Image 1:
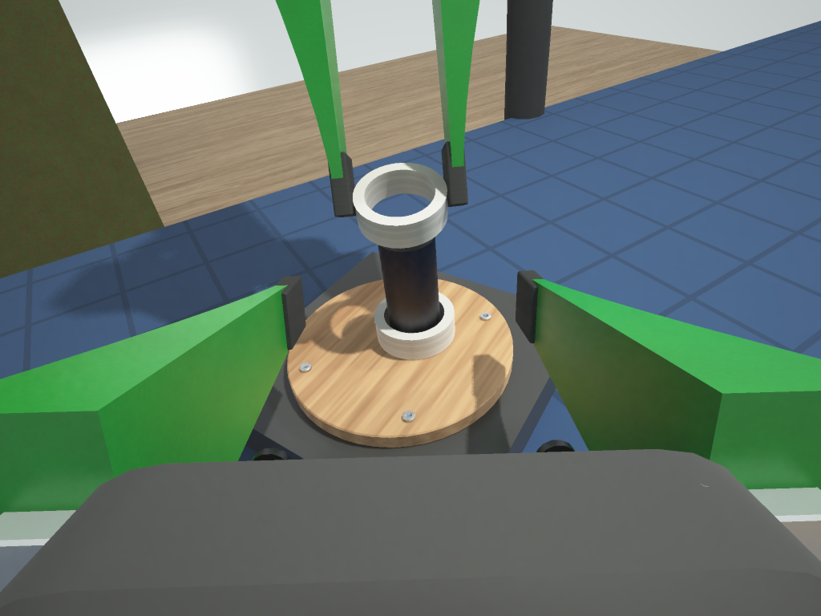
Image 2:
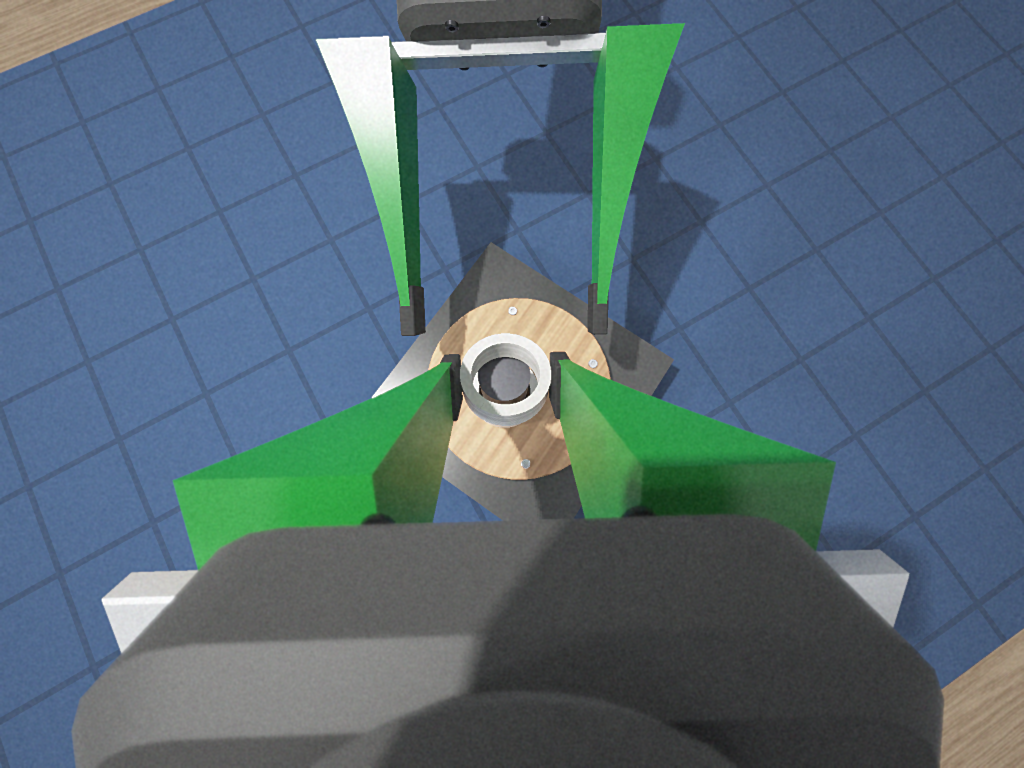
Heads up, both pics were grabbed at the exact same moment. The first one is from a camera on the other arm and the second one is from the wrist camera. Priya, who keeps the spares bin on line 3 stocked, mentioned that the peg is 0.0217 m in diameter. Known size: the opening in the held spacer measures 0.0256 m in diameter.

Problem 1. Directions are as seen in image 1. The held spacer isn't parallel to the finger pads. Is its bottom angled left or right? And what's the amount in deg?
1° right

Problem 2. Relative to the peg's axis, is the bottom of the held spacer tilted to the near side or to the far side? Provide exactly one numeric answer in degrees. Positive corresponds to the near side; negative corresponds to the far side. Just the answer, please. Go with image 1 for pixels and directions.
-14

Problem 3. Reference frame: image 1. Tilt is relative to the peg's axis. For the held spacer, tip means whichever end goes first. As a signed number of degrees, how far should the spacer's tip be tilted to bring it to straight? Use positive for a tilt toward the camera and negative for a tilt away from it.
+14°

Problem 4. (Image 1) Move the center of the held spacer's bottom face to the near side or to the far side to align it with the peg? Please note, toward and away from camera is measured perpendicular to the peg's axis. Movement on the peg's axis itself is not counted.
near side

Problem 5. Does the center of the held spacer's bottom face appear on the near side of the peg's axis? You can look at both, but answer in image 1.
no

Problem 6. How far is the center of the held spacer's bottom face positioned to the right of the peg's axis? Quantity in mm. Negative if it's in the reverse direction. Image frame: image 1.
0

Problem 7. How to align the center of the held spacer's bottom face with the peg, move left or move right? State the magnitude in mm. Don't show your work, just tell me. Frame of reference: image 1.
0 mm
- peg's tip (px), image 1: (405, 235)
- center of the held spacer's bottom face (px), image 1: (402, 216)
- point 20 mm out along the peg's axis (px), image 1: (400, 186)
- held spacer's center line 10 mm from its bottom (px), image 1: (400, 195)
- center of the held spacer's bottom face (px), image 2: (505, 385)
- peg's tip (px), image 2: (504, 374)
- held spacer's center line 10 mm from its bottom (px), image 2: (505, 374)
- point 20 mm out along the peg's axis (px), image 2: (503, 362)
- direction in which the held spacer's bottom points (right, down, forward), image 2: [-0.02, 0.42, 0.91]
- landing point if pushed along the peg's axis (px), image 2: (505, 388)
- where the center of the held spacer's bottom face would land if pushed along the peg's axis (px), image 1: (404, 228)

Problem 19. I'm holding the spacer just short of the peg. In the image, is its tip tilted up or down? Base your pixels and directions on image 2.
Down

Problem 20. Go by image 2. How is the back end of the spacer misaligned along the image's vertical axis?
Tilted up
